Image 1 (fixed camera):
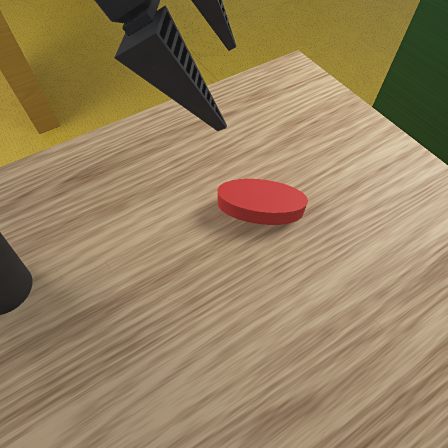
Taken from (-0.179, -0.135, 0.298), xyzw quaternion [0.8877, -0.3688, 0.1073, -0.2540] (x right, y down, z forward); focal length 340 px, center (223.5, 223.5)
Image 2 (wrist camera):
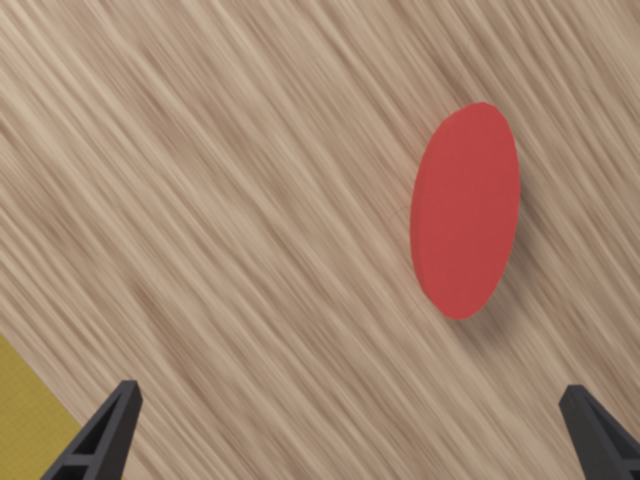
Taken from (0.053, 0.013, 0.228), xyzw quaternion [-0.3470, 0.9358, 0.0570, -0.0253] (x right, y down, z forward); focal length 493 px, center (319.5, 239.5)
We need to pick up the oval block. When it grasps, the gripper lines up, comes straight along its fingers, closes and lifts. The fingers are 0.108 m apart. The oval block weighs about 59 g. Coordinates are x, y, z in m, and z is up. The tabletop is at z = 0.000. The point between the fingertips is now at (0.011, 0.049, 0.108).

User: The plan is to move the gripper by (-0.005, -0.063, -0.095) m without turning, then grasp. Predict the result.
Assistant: It's held firmly, and lifts cleanly.

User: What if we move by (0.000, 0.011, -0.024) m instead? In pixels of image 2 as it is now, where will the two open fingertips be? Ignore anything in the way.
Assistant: (146, 381) and (498, 385)

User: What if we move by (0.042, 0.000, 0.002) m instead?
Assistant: (0, 285) and (442, 290)
